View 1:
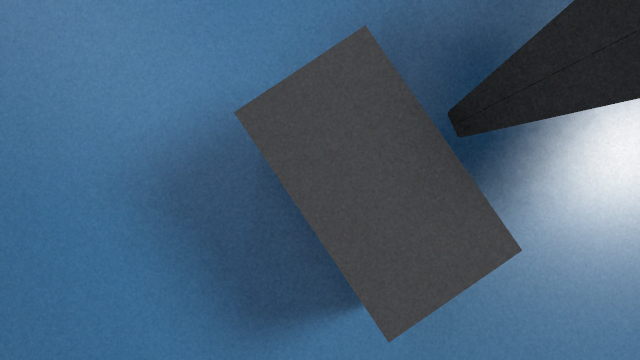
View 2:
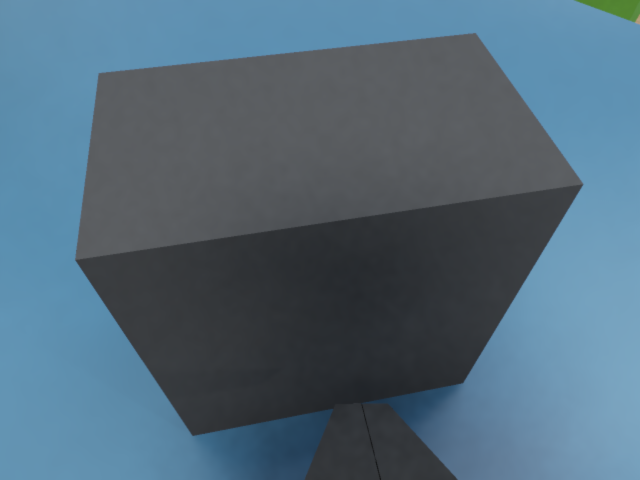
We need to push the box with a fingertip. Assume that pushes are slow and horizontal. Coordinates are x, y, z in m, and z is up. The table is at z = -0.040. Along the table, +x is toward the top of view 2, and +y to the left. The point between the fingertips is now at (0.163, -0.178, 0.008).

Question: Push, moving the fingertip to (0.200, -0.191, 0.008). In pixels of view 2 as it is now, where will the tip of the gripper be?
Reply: (402, 275)

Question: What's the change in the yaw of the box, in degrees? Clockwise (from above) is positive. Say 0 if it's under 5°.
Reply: -20
